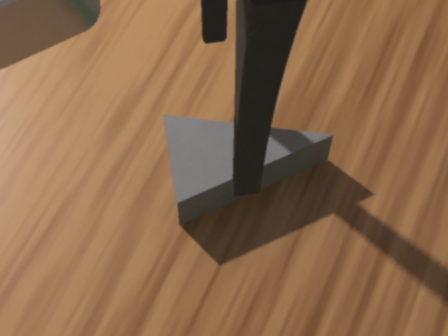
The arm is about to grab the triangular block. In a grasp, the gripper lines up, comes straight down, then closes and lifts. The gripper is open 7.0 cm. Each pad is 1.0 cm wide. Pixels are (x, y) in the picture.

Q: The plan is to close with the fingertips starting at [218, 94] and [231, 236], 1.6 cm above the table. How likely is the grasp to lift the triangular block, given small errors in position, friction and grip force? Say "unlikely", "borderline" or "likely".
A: borderline
